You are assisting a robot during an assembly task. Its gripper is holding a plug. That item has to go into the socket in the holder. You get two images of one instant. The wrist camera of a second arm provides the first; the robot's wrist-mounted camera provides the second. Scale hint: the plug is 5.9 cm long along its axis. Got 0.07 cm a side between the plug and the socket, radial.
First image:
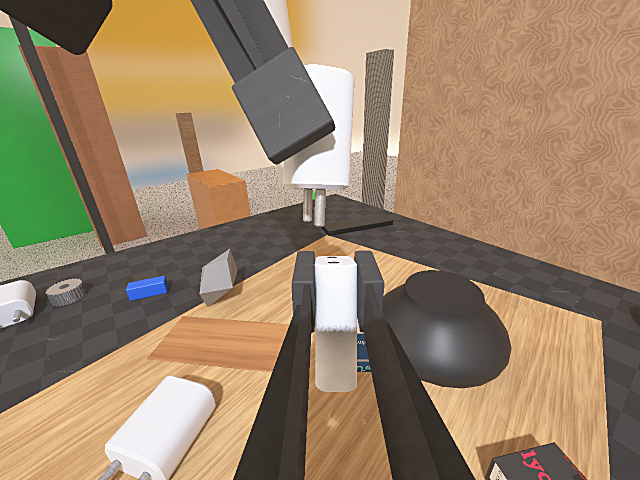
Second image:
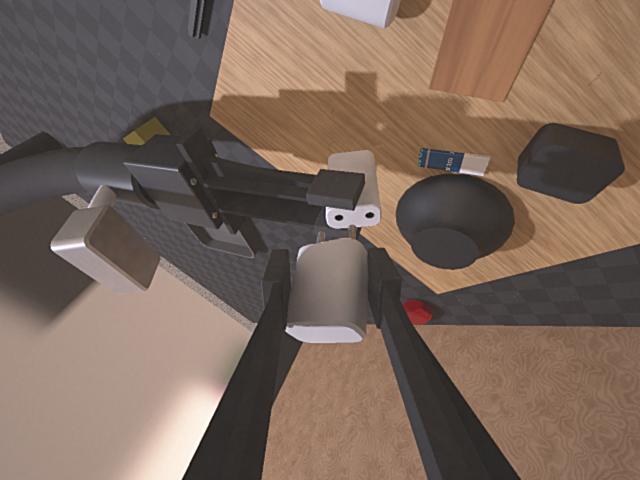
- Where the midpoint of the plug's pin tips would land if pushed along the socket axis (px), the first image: [313, 262]
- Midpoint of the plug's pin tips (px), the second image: [336, 229]
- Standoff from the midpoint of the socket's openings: 17.9 mm
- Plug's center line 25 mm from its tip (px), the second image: [331, 267]
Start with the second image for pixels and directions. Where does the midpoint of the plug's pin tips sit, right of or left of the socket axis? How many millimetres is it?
10.5 mm left
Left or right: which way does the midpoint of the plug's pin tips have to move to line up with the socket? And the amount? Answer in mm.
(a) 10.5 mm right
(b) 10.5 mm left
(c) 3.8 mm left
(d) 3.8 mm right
a
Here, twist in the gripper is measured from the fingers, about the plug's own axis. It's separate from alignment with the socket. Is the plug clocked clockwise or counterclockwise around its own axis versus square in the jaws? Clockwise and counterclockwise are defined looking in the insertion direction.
Counterclockwise
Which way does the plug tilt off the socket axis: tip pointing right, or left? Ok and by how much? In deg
5° right
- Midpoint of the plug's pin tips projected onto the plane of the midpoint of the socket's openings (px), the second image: [336, 207]
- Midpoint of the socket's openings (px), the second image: [354, 216]
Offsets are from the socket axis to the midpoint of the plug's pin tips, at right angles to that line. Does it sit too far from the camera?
No.
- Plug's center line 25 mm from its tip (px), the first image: [314, 166]
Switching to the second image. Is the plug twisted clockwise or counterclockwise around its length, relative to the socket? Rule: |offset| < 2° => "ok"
Counterclockwise
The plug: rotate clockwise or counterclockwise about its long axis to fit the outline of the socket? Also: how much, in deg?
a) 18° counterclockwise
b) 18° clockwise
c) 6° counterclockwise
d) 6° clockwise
b
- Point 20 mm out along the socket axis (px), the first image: [332, 218]
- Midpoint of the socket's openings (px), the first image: [332, 259]
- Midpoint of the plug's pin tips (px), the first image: [312, 223]
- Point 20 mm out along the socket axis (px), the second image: [355, 241]
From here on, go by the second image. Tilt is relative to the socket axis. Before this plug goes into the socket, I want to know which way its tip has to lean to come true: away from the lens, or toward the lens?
Away from the lens
